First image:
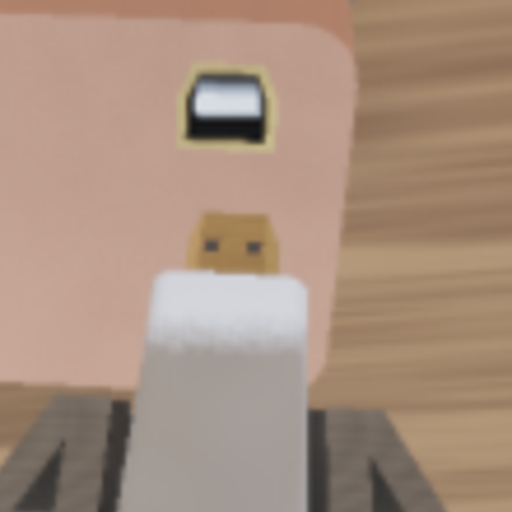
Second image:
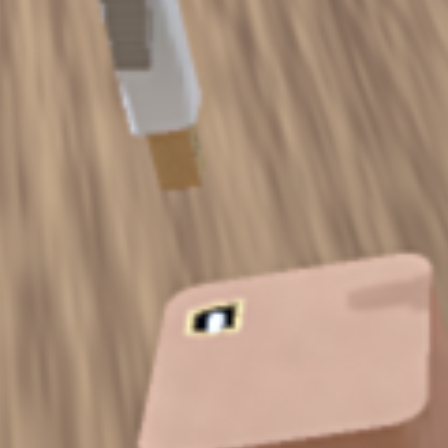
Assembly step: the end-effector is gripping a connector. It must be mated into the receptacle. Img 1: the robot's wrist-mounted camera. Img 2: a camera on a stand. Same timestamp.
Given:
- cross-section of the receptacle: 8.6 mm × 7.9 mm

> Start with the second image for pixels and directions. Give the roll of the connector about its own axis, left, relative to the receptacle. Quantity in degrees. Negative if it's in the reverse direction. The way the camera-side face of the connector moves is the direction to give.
0.0
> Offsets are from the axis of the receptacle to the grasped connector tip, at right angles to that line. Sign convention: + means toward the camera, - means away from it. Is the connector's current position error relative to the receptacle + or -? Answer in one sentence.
The error is -.
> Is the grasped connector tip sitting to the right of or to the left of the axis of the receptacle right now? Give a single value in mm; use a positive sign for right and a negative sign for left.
0.6
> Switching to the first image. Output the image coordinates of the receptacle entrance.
(226, 107)
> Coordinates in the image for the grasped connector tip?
(233, 247)
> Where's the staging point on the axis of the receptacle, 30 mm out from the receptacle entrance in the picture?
(215, 266)
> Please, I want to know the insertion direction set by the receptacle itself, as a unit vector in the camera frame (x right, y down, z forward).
[0.08, -0.64, 0.77]
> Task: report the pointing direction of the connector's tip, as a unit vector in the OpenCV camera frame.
[0.10, -0.64, 0.77]
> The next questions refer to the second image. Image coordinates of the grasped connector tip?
(183, 179)
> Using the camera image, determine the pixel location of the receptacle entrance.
(214, 319)
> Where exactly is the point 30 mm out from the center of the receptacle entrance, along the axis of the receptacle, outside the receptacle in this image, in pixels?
(176, 165)
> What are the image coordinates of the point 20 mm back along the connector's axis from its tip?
(156, 74)
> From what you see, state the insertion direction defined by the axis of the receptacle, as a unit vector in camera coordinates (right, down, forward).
[0.21, 0.91, 0.36]
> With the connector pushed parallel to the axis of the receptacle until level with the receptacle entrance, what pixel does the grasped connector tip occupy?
(216, 314)
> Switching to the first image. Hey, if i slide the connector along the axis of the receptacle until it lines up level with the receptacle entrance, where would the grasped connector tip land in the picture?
(241, 110)
